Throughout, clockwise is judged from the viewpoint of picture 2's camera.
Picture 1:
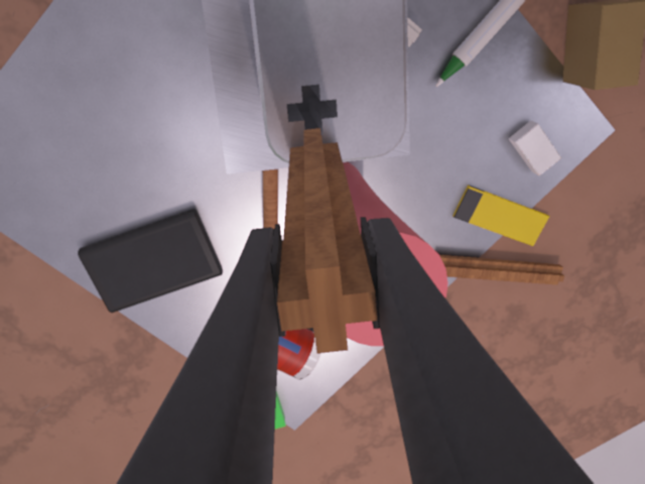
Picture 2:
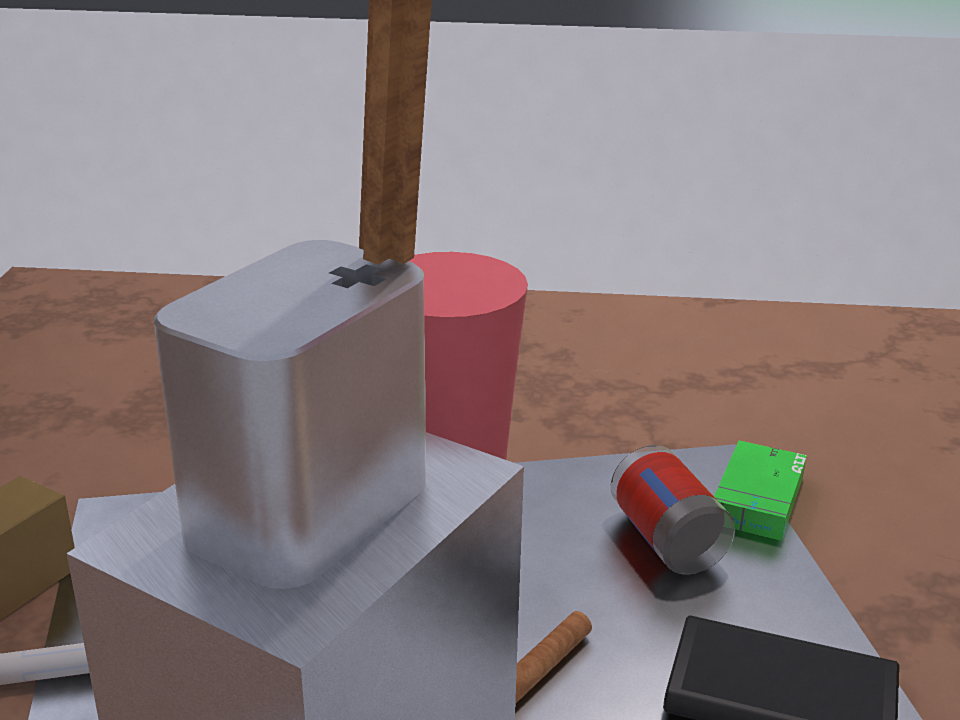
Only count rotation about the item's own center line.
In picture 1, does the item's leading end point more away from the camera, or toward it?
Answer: Away

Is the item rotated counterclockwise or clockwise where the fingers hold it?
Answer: Counterclockwise
